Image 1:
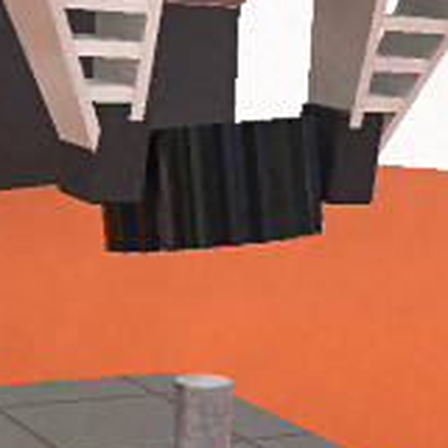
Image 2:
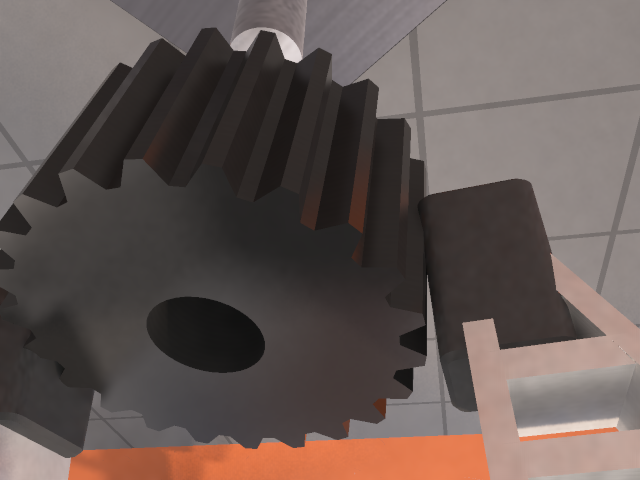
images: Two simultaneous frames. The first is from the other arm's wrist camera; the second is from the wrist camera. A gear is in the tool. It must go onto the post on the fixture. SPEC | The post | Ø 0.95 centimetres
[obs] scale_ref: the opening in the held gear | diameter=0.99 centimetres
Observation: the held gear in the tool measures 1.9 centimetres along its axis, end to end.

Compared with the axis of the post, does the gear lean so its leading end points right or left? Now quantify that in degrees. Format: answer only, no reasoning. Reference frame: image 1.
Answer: 7 degrees right

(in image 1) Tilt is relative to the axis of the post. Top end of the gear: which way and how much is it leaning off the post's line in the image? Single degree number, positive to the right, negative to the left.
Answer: -7°

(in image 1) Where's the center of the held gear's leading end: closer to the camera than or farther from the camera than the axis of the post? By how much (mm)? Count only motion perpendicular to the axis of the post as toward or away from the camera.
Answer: 0.4 mm farther

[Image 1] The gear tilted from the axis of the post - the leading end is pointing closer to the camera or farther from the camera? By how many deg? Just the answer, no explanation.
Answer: 4 degrees closer

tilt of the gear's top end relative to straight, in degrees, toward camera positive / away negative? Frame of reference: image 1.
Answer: -4°
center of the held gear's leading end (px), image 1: [214, 240]
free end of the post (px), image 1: [203, 380]
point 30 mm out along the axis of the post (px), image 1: [211, 201]
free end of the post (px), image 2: [264, 60]
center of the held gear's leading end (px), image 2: [252, 192]
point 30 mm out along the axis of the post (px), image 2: [238, 241]
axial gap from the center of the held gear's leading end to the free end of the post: 23.5 mm
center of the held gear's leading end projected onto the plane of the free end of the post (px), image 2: [270, 59]
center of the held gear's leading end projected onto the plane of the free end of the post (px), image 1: [207, 380]
